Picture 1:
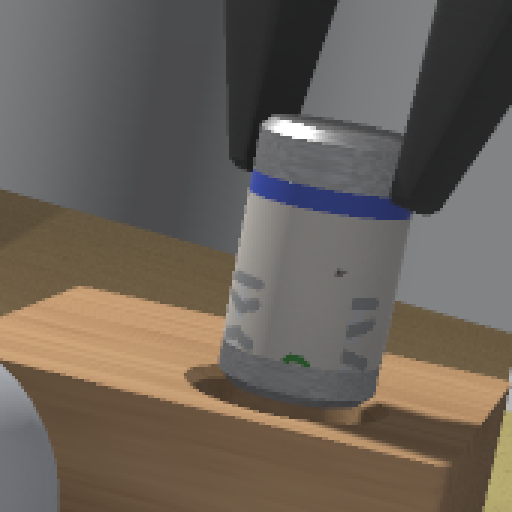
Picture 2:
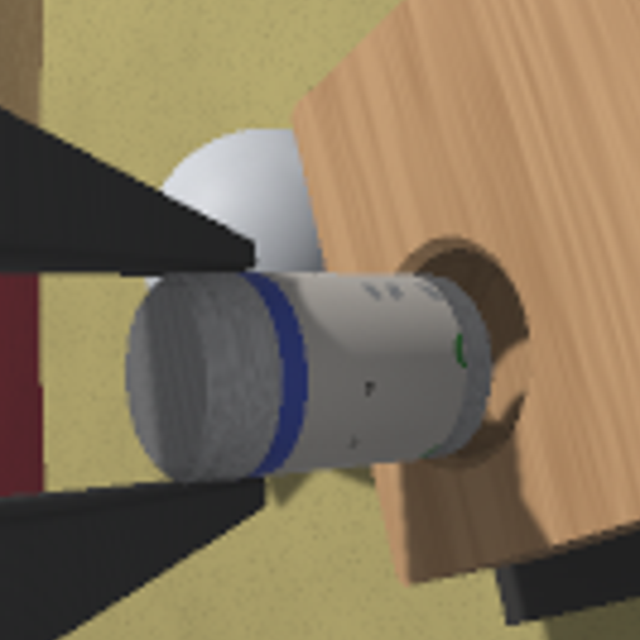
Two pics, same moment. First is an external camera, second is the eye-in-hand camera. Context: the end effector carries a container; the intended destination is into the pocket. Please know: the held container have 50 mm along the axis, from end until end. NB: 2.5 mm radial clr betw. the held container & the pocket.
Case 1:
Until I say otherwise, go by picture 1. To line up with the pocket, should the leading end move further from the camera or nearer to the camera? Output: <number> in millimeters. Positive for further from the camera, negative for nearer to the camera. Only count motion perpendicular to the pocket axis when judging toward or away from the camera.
1.4
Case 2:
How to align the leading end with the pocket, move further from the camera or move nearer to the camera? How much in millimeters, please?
1.4 mm further
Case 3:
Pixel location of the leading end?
(294, 388)
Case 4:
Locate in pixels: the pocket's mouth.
(285, 393)
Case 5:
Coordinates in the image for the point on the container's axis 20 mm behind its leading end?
(313, 285)
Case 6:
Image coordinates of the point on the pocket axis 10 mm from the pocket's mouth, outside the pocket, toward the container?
(294, 342)
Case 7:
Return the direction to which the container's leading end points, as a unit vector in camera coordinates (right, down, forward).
[-0.15, 0.97, 0.22]
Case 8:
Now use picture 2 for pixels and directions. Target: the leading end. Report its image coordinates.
(438, 365)
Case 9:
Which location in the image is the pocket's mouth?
(447, 353)
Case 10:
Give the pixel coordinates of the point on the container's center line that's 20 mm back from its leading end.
(339, 370)
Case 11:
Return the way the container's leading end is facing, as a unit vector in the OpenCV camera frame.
[0.83, -0.02, 0.56]
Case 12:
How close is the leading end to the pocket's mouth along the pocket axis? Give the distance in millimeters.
1.5 mm
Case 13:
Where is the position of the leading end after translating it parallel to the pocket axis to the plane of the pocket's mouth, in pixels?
(445, 365)
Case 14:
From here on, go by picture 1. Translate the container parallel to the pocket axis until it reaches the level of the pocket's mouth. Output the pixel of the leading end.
(292, 396)
